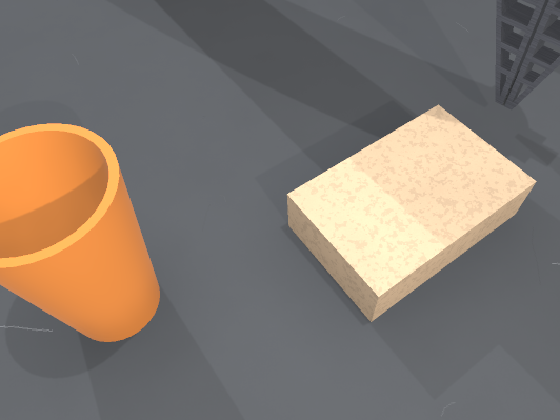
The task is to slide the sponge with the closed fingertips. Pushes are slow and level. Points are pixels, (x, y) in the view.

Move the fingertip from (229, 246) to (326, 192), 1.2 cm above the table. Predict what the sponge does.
It slides, and turns clockwise by about 10° (seen from above).
